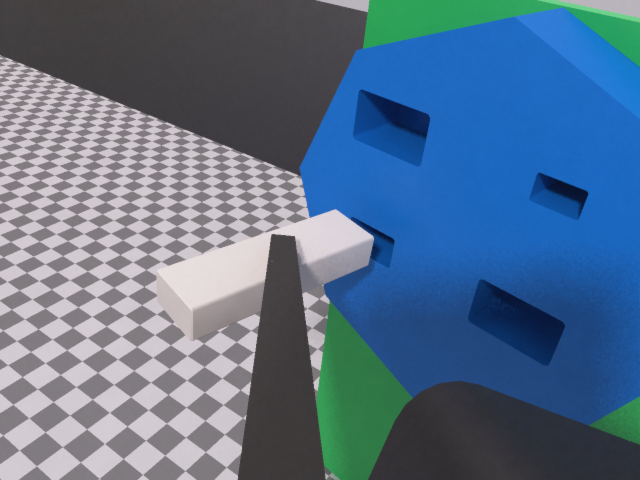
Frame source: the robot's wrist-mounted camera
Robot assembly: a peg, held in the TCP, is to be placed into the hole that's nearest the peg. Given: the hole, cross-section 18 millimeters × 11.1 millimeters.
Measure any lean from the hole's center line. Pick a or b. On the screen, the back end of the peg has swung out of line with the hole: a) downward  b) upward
b
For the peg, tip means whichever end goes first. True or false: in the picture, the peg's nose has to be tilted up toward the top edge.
True
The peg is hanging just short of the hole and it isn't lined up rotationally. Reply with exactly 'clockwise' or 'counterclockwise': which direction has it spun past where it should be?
clockwise
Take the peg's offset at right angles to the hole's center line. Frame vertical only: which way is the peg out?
Toward the top
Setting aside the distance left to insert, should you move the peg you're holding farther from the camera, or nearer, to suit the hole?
Farther
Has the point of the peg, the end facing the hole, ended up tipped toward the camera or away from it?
Toward the camera
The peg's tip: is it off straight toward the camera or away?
Toward, by 4°.
